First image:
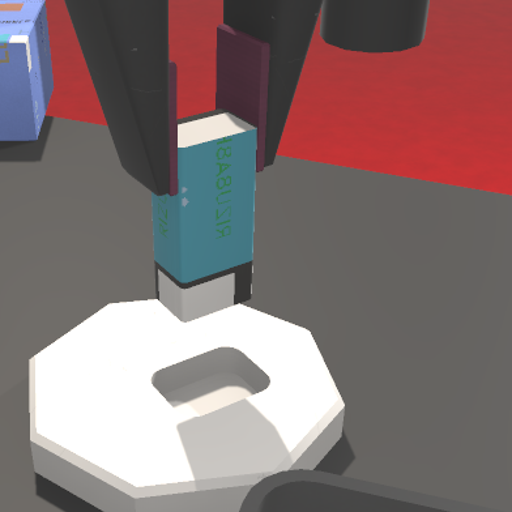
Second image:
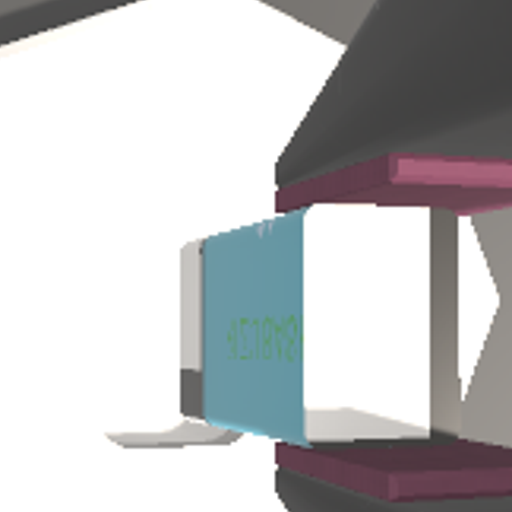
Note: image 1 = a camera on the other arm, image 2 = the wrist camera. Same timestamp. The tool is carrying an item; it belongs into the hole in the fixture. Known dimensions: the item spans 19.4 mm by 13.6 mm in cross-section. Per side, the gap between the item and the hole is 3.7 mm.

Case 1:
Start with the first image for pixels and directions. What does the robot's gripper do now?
It's lined up and straight, so slide it straight in.
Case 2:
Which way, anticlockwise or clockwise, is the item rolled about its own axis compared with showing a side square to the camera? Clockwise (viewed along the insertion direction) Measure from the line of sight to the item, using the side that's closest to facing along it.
anticlockwise
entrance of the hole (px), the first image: (210, 380)
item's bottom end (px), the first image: (203, 297)
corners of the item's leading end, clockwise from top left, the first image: (153, 296), (222, 272), (253, 298), (183, 323)
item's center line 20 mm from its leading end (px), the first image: (203, 222)
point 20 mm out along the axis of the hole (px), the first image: (211, 314)
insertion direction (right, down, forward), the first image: [0.02, 0.82, 0.57]
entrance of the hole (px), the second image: (177, 341)
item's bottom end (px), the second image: (240, 330)
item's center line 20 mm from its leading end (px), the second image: (297, 329)
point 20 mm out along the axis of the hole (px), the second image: (218, 342)
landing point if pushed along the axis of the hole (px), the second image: (187, 331)
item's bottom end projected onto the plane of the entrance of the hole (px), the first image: (203, 379)
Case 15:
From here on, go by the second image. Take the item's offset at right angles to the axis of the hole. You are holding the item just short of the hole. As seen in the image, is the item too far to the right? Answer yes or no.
Yes
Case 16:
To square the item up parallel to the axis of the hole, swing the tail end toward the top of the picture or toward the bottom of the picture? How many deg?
0 degrees
